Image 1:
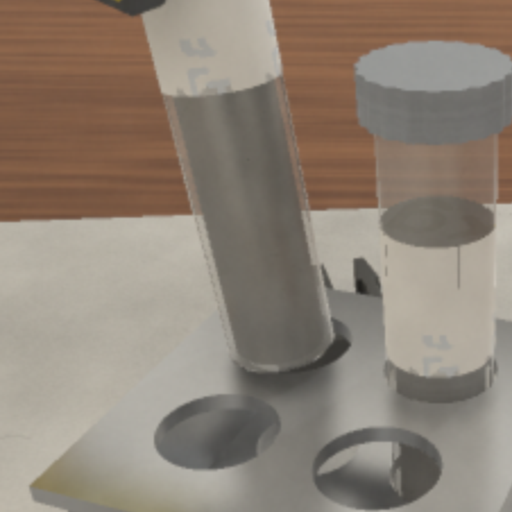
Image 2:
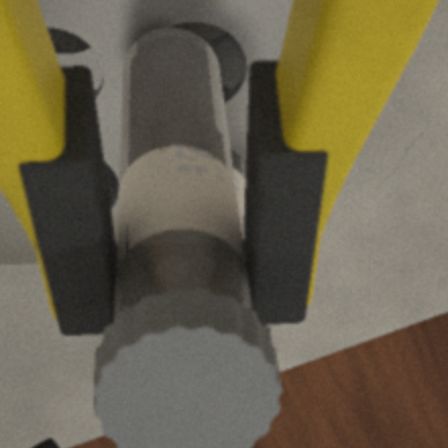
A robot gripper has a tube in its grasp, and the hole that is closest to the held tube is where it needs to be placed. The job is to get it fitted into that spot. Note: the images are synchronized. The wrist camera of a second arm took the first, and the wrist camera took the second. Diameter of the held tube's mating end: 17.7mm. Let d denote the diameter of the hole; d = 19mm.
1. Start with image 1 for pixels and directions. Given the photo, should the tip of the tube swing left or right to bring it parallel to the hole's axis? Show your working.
Tip at (283, 348)
50 mm back along its center line: (214, 46)
If it were straight, that would be at (245, 51)
The difference has a component of 31.1 px left
At about 7.15 px/mm, that's 31.1 / 7.15 = 4.3 mm
Its back end leans asin(4.3 / 50) = 5° that way, so its tip points right
So: Left

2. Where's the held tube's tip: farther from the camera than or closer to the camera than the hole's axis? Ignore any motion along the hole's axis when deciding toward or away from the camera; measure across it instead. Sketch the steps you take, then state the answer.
Image 1: tip at (283, 348), hole at (297, 341)
Image 2: tip at (171, 71), hole at (195, 67)
Let g be the gap along the axis, d the offset away from image 1's camera, and s the offset to the right in image 1
s ≈ -2.5 mm
In image 1 it looks -1.0 mm out along the axis: 0.85 g + 0.53 d = -1.0
In image 2 it looks -4.5 mm across the axis (right is positive): 0.83 d + 0.56 s = -4.5
Solving: g = 1.2 mm, d = -3.7 mm
So: Closer

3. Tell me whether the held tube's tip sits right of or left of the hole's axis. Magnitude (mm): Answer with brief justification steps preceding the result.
Tip at (283, 348), hole at (297, 341)
Gap along the axis ≈ 1.2 mm
Pushed straight in, it lands at (283, 354)
Its miss has a component of 14.8 px left
Scale that way ≈ 5.92 px/mm
Offset = 14.8 / 5.92 = 2.5 mm
So: Left, 2.5 mm

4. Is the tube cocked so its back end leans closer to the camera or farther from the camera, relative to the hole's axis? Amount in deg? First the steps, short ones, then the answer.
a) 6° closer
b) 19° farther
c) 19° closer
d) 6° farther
If it were straight, the tube would be seen about 57° from end-on
It's seen about 63° from end-on
Its back end leans 63 - 57 = 6° farther from the camera, so its tip points closer to the camera
So: d
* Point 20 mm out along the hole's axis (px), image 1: (285, 237)
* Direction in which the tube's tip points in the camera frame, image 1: [0.11, 0.86, 0.50]
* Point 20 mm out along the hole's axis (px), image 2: (196, 129)
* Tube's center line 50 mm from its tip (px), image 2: (178, 214)
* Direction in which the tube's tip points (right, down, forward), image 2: [-0.12, -0.57, 0.81]
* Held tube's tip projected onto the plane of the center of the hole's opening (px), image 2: (171, 67)
